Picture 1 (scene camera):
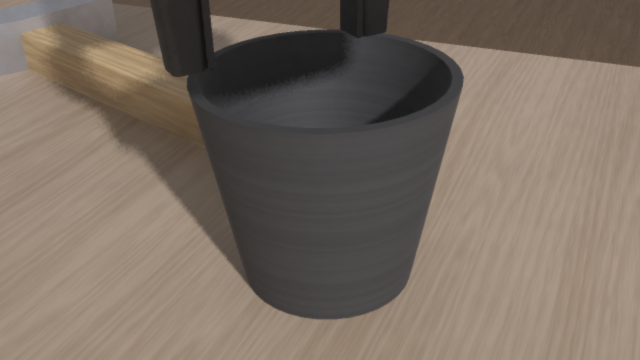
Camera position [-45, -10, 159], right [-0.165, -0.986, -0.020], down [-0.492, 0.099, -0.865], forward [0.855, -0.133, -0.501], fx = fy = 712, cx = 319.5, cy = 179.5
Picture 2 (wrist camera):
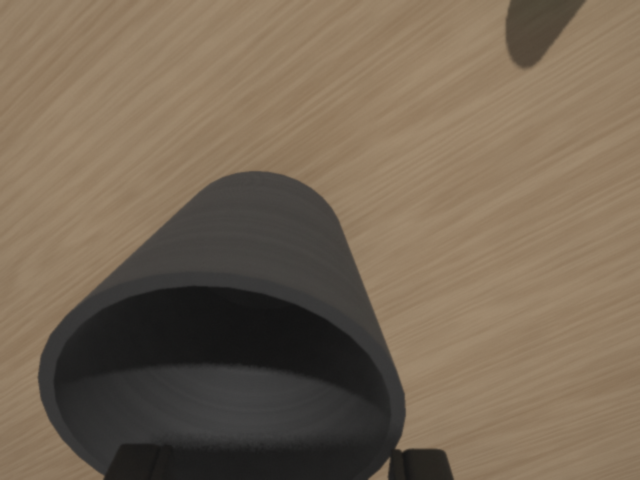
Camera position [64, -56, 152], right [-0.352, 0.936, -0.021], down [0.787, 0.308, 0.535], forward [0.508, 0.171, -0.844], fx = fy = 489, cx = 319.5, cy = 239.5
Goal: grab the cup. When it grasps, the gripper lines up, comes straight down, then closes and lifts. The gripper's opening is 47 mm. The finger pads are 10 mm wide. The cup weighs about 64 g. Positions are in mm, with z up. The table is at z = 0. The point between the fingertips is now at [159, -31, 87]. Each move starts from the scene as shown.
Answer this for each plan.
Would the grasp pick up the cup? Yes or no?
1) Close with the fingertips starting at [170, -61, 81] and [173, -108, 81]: No
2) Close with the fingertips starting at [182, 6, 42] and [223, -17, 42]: No
